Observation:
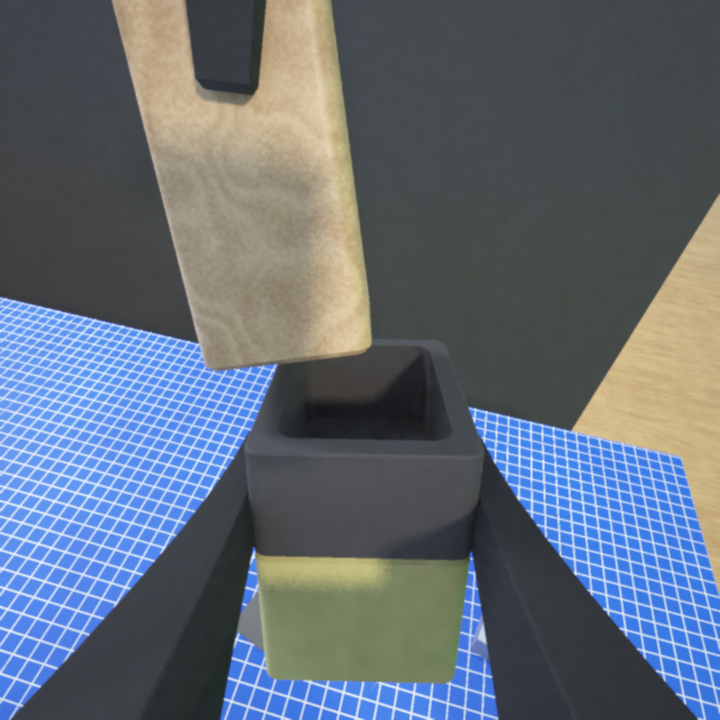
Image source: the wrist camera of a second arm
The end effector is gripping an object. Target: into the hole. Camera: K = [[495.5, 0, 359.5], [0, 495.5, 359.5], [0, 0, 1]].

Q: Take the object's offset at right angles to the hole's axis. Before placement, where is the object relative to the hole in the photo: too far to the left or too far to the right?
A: It's too far to the left.
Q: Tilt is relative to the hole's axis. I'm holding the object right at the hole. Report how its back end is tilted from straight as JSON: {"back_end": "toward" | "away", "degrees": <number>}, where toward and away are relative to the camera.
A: {"back_end": "away", "degrees": 4.5}
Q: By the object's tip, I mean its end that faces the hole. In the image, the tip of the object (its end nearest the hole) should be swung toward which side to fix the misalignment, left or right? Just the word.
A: left
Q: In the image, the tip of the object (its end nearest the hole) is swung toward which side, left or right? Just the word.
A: right
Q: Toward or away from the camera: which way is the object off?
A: Away from the camera
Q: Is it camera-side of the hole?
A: No.
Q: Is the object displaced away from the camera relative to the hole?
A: Yes
